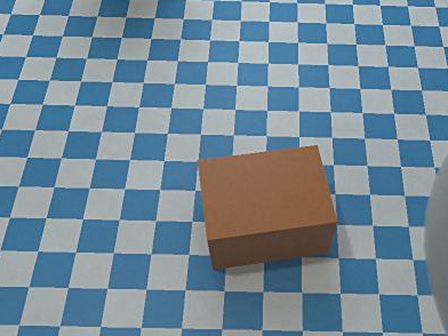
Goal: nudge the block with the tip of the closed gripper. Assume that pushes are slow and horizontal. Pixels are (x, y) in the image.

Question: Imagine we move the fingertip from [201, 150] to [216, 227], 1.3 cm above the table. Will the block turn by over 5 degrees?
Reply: Yes.
